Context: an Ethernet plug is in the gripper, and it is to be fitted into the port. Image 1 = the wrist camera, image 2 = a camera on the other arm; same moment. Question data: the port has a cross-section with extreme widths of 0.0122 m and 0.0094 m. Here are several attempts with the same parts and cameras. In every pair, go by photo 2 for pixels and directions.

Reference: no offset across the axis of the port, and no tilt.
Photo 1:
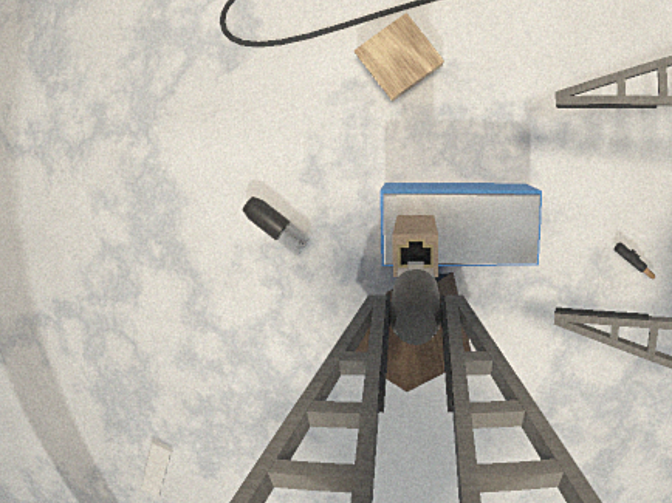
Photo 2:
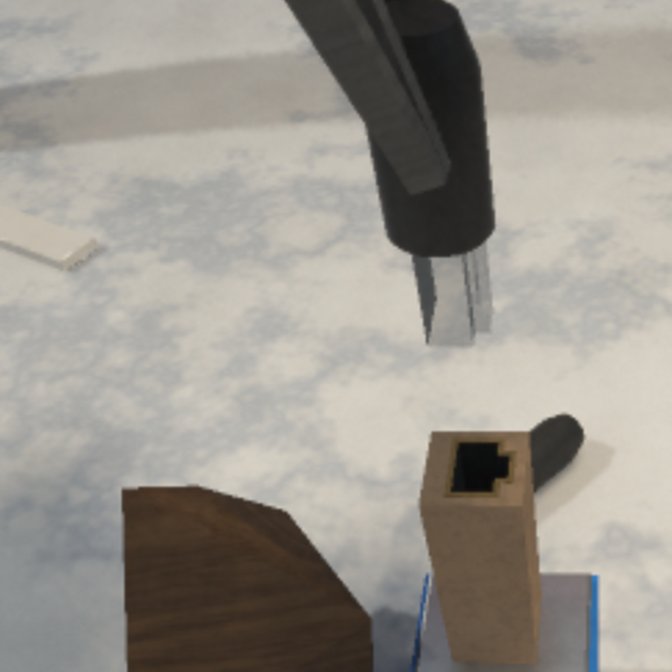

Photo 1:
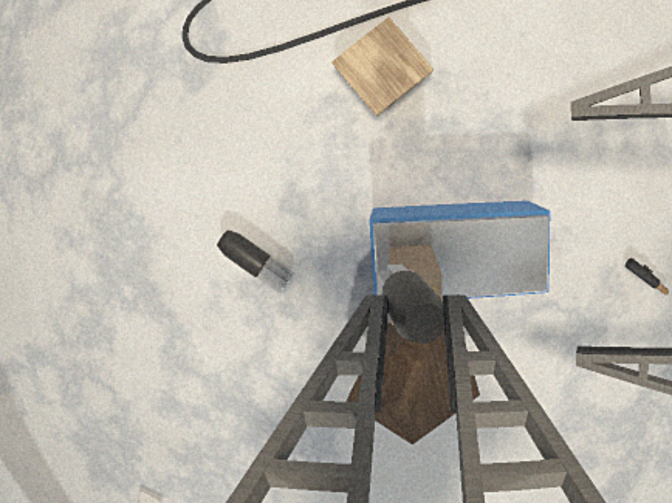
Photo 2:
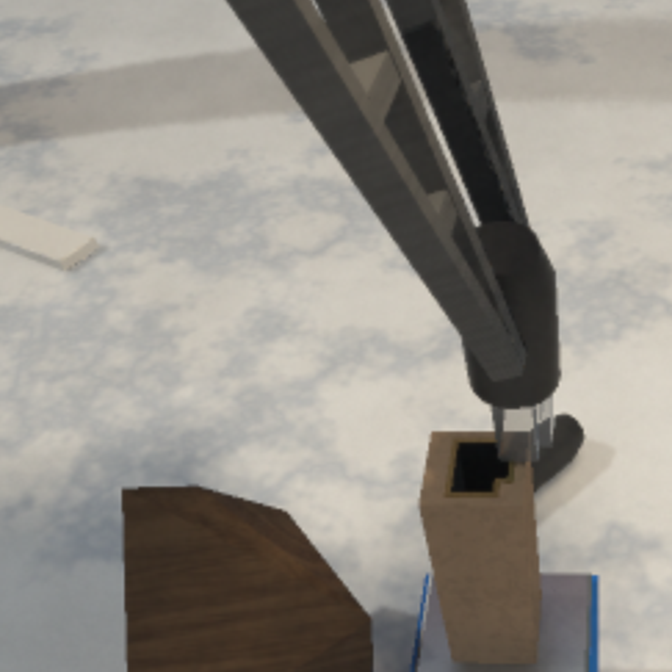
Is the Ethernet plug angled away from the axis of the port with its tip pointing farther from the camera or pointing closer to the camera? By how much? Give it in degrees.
farther, 10°

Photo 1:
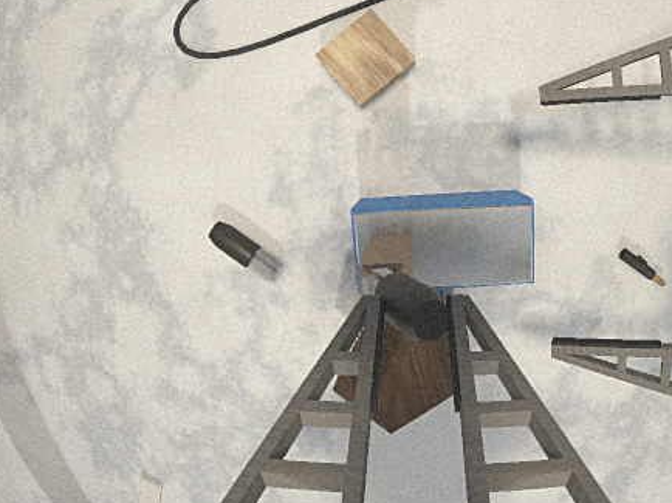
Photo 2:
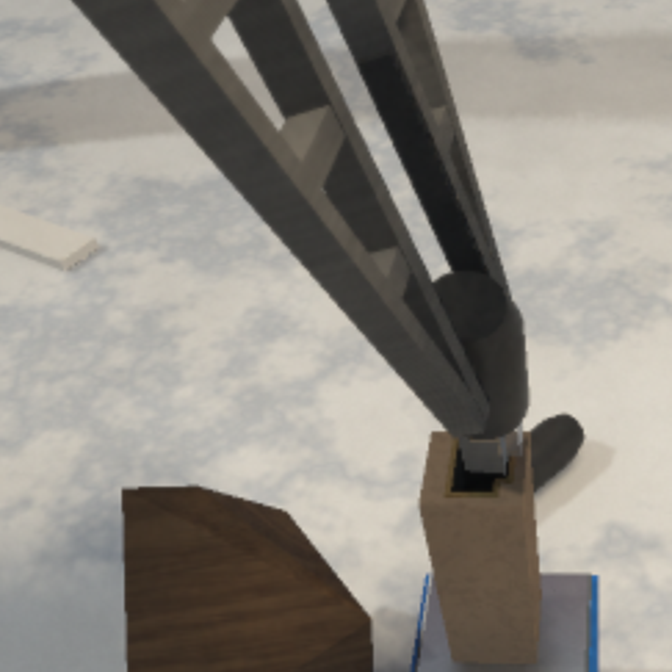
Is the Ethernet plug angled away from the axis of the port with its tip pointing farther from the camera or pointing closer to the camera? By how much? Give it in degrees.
farther, 23°

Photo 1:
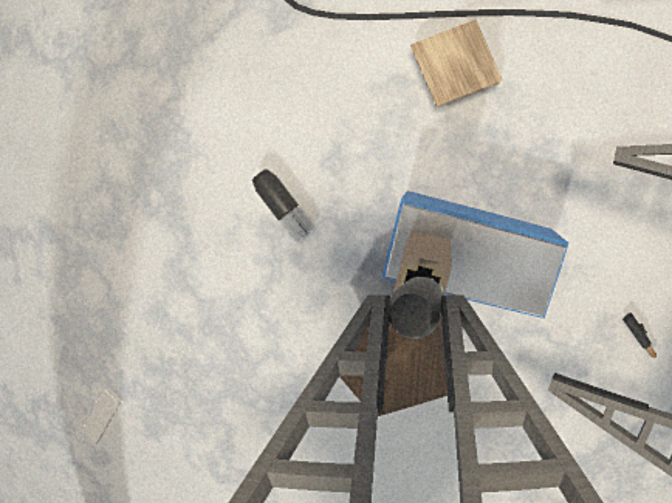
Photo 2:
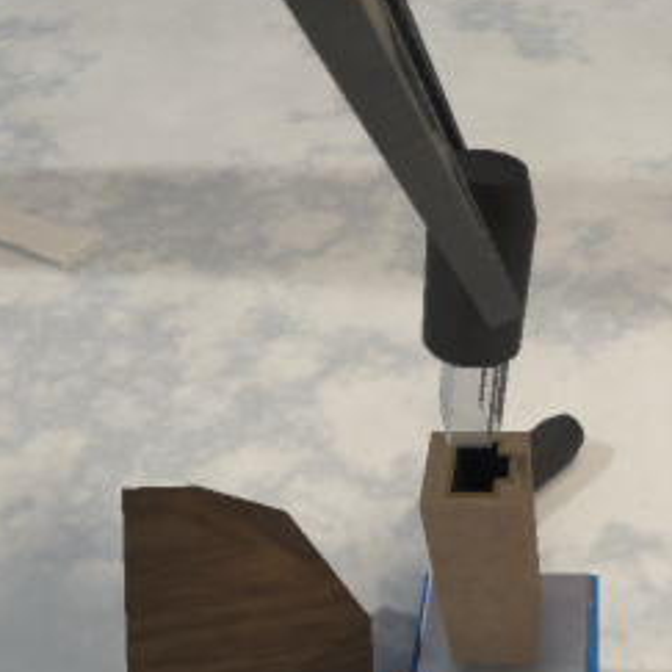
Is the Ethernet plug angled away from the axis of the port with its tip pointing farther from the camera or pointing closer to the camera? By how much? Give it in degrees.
closer, 4°
